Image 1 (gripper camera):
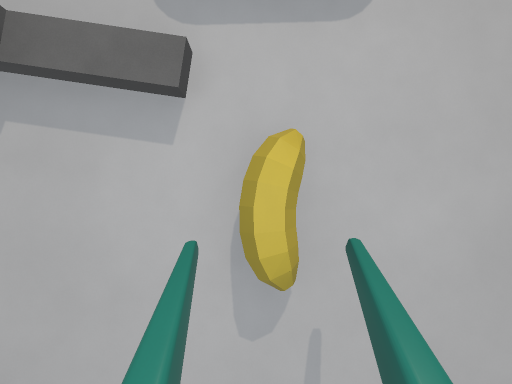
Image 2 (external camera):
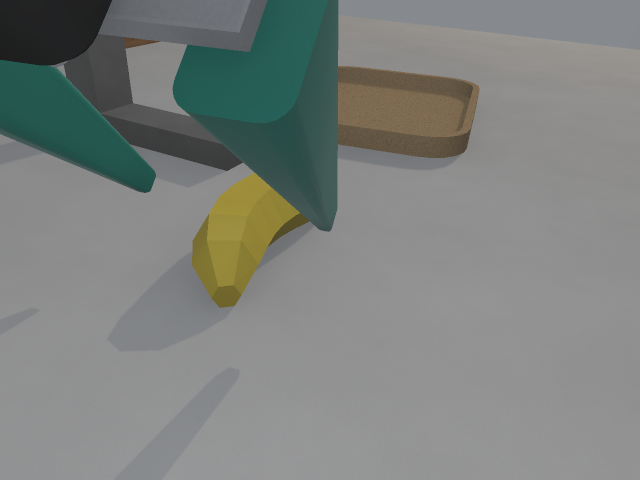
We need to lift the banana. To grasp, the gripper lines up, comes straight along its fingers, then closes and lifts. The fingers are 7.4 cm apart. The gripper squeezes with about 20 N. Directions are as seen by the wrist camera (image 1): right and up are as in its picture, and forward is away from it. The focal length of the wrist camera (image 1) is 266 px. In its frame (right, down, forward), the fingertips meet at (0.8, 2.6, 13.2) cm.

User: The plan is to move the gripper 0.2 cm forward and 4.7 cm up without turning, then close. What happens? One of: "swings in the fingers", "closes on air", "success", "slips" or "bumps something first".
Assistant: closes on air
